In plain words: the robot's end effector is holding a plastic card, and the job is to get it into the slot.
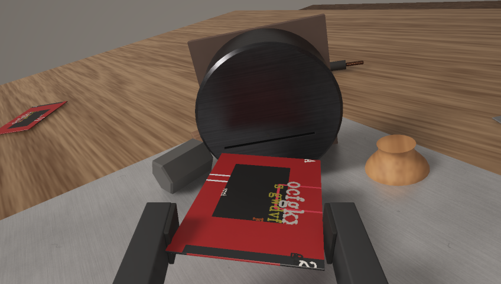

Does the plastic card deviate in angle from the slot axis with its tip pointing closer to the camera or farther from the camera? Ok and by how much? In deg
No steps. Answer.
7 deg farther
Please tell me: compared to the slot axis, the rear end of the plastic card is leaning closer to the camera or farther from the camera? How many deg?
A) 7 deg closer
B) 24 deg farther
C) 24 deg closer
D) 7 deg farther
A
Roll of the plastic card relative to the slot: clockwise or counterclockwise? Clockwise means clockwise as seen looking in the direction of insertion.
Clockwise
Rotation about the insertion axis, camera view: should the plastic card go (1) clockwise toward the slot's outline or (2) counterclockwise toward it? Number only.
2
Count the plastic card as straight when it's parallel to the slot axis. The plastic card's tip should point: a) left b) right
a
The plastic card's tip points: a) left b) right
b
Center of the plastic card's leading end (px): (270, 157)
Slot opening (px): (269, 140)
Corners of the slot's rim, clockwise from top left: (225, 147), (312, 132), (313, 134), (226, 148)
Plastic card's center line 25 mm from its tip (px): (264, 177)
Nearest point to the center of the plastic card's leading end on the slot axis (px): (270, 157)
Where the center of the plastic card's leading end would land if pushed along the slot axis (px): (269, 140)
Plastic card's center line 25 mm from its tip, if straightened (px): (271, 183)
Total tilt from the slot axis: 10 deg
